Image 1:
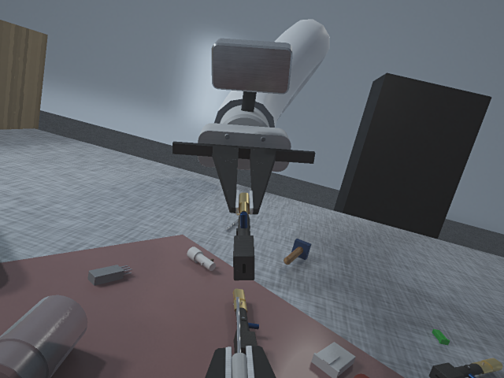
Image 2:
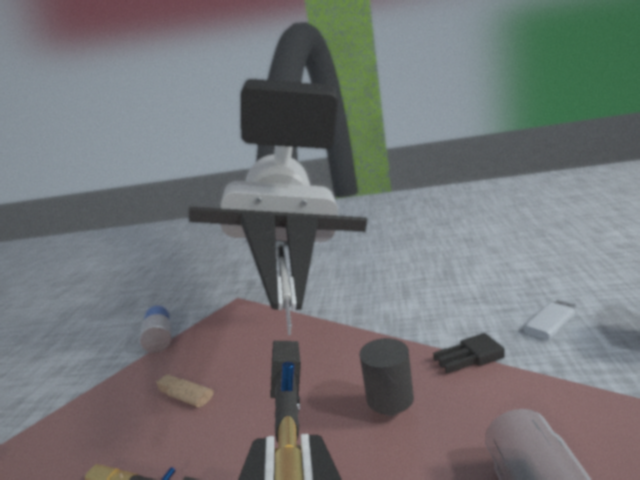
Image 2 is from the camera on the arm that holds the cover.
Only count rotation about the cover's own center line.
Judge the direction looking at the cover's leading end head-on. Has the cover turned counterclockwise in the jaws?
yes

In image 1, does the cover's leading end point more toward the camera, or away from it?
toward
